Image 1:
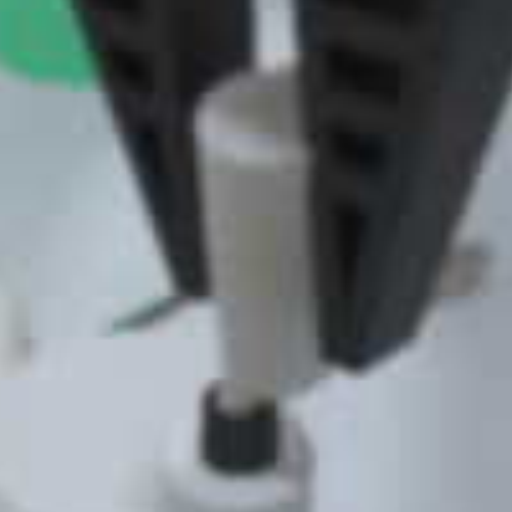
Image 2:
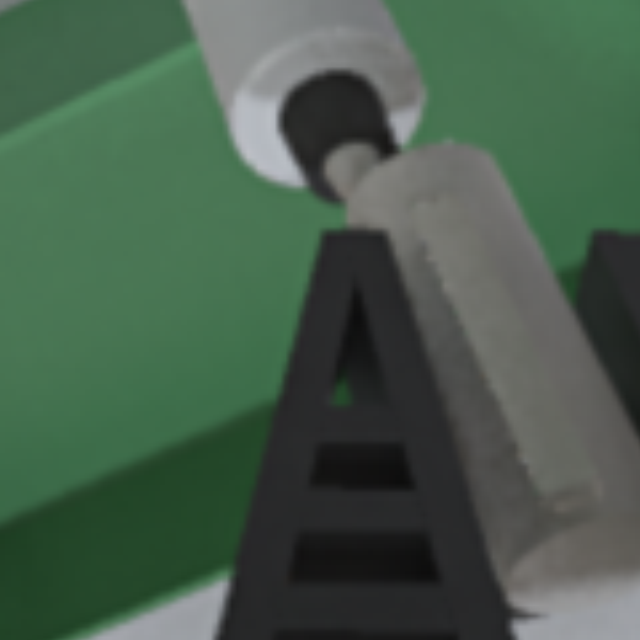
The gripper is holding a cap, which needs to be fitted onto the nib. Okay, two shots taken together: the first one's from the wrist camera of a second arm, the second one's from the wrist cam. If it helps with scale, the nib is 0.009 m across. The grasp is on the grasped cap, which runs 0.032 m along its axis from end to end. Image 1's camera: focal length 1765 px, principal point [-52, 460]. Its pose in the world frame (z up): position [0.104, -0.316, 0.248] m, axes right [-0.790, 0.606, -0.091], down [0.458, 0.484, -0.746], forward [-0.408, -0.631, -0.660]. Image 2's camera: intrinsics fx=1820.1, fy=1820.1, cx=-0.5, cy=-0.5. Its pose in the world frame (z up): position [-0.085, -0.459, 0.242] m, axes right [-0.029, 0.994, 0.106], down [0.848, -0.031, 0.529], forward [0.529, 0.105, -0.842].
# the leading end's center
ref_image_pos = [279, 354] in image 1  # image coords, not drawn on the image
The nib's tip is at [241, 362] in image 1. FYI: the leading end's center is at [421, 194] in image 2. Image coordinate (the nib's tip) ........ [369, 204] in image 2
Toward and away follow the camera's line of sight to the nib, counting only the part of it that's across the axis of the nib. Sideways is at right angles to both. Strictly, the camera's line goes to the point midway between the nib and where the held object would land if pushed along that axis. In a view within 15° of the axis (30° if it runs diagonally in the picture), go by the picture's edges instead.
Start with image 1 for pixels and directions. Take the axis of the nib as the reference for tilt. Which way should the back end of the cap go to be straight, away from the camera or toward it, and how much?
Away from the camera, 11 degrees.

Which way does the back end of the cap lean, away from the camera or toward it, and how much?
Toward the camera, 11 degrees.

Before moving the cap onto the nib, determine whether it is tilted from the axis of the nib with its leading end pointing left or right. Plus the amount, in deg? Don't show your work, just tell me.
4° right

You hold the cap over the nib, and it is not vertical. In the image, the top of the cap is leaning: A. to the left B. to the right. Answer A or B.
A

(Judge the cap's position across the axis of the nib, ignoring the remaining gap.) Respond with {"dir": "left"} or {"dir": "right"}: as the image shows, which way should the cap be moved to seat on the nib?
{"dir": "left"}

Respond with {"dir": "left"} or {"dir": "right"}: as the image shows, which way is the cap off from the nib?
{"dir": "right"}
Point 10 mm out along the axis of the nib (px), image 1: [242, 282]
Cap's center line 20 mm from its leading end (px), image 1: [272, 212]
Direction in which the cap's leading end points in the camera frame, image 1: [0.18, 0.60, 0.78]
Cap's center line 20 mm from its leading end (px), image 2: [523, 411]
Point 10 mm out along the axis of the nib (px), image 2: [407, 289]
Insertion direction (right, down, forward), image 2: [-0.11, -0.53, 0.84]
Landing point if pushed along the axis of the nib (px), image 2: [414, 180]
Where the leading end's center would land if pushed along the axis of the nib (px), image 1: [279, 367]
